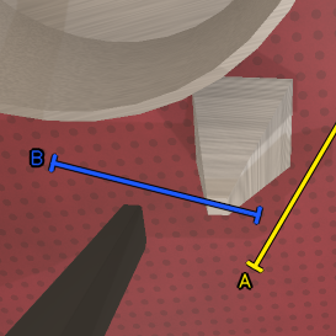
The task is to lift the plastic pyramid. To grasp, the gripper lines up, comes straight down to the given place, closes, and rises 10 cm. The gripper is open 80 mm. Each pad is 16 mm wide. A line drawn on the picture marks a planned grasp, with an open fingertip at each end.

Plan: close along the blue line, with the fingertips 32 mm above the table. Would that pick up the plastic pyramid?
No.
